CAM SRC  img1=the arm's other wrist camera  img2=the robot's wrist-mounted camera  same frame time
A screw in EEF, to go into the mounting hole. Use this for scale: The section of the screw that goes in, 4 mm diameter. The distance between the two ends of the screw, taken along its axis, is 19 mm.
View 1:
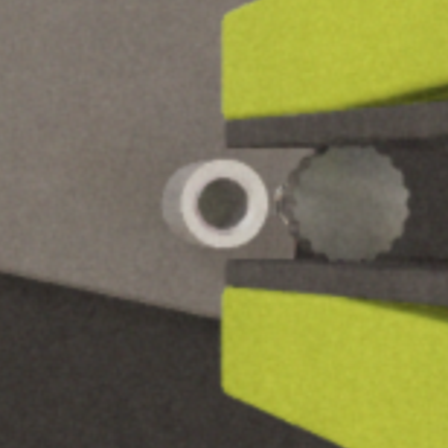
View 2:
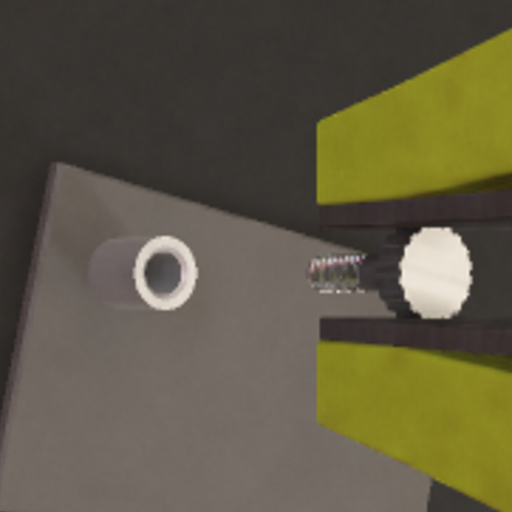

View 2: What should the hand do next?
It's lined up and straight, so slide it straight in.
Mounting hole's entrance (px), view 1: (224, 203)
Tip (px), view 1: (294, 203)
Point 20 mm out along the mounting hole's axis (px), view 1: (269, 203)
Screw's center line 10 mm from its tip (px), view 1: (323, 203)
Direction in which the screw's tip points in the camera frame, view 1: [-0.17, 0.00, 0.99]
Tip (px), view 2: (320, 273)
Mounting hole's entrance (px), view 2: (165, 273)
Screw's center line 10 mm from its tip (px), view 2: (379, 273)
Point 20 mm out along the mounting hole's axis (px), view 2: (259, 272)
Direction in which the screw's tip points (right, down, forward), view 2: [-0.58, 0.00, 0.81]
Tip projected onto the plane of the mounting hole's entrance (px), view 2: (168, 273)
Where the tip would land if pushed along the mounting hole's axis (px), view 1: (221, 203)
